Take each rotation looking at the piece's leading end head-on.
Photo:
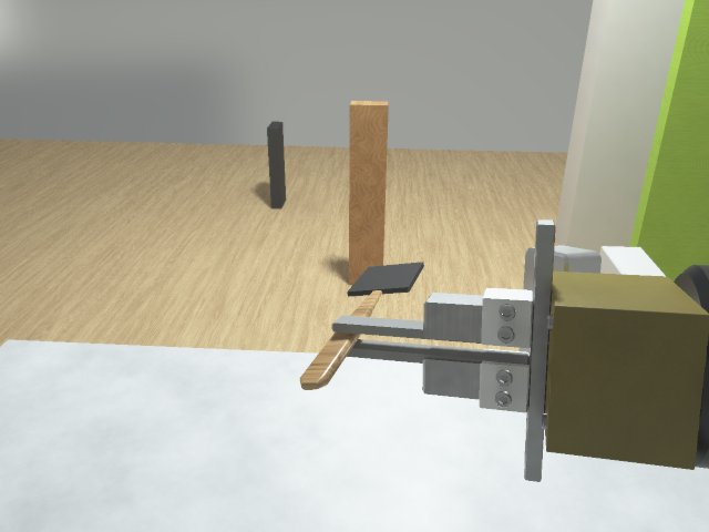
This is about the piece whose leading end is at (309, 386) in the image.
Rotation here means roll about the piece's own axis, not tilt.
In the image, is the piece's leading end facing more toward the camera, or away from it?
toward
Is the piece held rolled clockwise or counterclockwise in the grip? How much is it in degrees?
counterclockwise, 8°
